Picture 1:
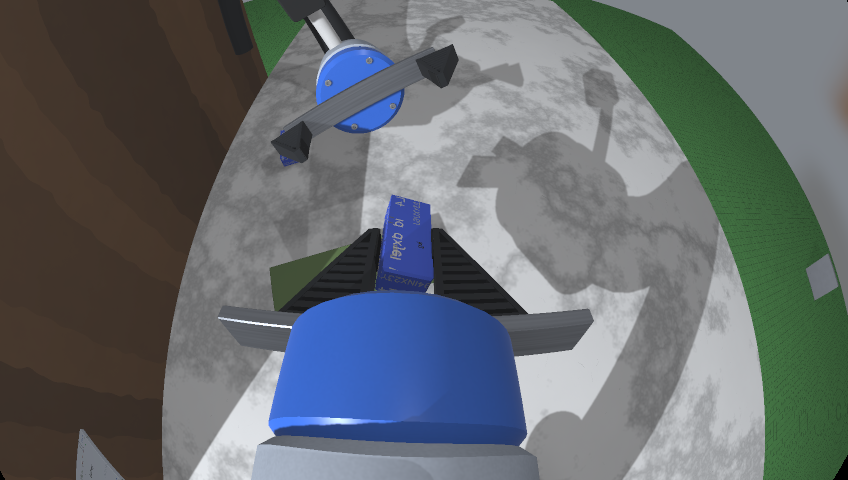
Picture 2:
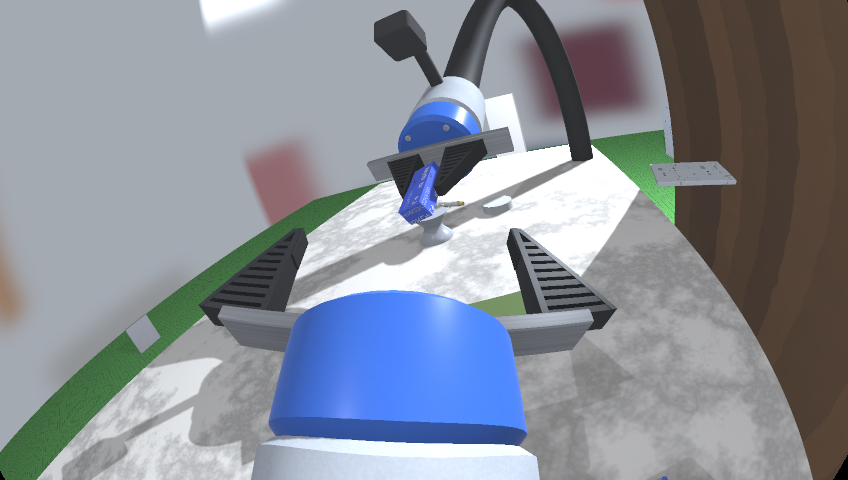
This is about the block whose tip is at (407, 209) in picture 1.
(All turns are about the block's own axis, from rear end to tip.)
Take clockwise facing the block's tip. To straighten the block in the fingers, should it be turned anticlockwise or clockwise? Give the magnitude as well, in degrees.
17.8 degrees clockwise
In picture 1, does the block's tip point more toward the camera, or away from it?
away
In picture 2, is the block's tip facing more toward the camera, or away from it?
toward
